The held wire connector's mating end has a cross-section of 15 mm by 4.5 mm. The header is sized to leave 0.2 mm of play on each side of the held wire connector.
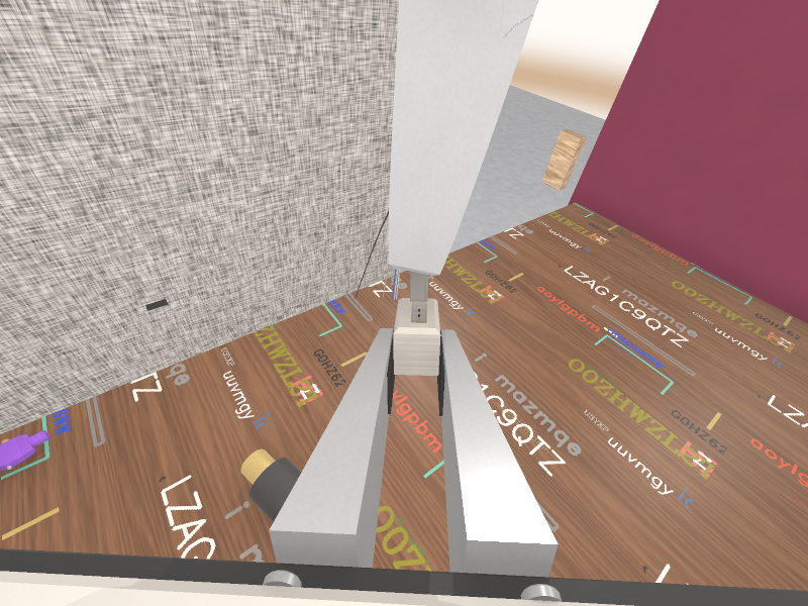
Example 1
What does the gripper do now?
Swing the held wire connector's back end 24° nearer to the camera, pivoting on its leading end. Roll it 5° anticlockwise, as seen from its back end. Then push it straight in.
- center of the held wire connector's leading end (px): (419, 301)
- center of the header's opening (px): (419, 311)
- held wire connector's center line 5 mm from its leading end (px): (419, 285)
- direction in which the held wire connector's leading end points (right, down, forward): [-0.02, 1.00, 0.01]
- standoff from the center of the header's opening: 4 mm
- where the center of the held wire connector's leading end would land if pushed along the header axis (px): (419, 311)
